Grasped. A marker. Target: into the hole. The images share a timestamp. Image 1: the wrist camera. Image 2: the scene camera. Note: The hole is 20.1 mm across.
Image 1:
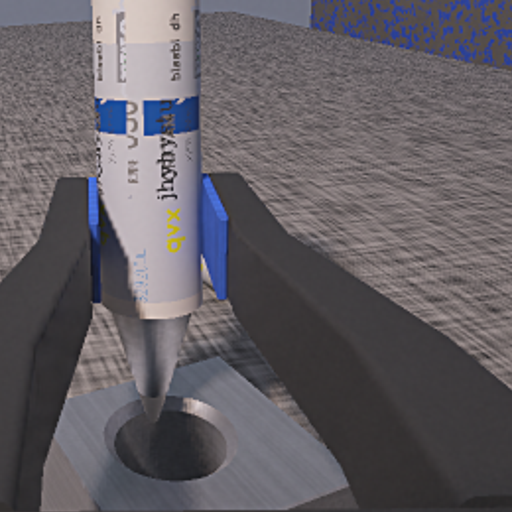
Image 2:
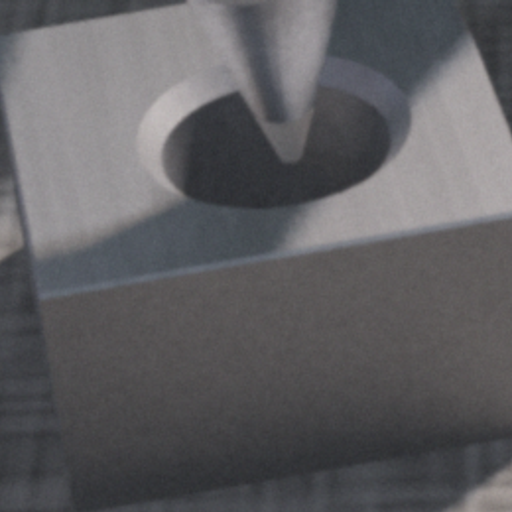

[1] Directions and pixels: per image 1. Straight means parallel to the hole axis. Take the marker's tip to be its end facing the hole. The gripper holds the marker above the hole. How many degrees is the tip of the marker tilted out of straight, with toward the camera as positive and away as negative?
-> +6°
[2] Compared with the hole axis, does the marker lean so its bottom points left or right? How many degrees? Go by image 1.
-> 0 degrees
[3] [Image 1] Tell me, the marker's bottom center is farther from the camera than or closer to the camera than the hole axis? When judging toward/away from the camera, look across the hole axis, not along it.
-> farther
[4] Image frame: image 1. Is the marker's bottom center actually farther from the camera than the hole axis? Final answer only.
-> yes
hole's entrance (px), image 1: (170, 434)
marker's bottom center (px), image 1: (153, 419)
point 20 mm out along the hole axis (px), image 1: (169, 334)
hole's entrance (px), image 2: (273, 128)
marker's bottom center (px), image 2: (291, 155)
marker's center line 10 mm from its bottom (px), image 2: (276, 63)
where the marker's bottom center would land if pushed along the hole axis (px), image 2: (291, 158)
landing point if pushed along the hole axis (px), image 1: (153, 420)
